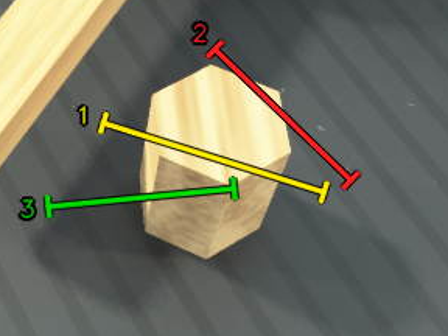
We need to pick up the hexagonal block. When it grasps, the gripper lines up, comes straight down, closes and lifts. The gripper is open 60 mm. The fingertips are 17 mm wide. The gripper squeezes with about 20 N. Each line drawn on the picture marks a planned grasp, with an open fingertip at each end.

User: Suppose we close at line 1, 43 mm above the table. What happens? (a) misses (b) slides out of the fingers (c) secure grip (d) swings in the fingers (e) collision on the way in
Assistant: a
